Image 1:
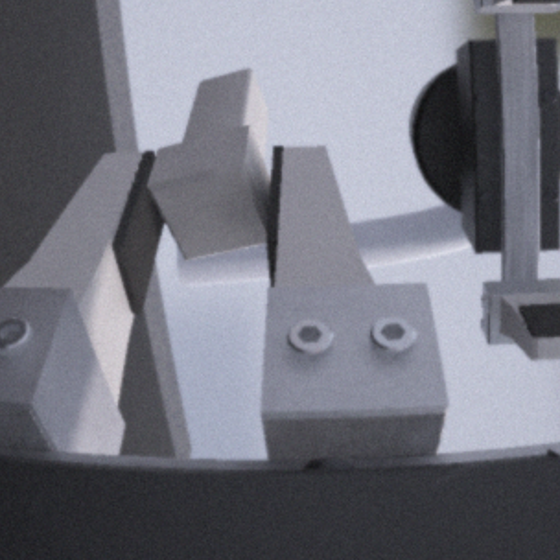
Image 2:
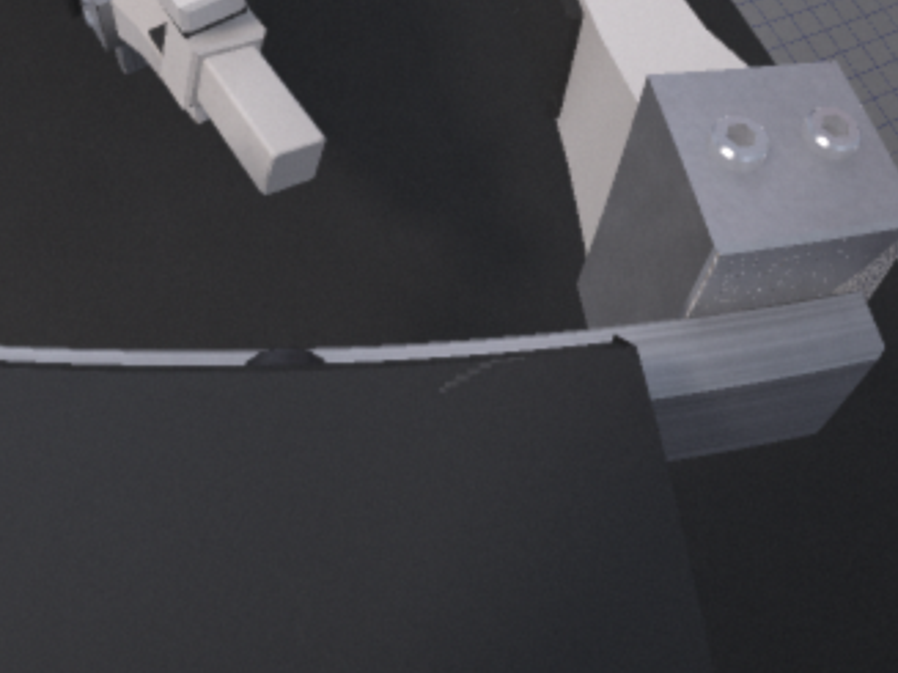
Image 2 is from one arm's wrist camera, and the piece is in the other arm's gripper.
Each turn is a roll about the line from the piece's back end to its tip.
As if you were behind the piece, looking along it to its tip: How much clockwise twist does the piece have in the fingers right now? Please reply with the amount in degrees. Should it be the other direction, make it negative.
-14
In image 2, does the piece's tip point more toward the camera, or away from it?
toward
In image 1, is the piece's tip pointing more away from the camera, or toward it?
away
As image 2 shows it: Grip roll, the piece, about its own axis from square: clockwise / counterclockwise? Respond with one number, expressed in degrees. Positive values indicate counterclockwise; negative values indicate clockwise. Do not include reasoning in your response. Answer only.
-14
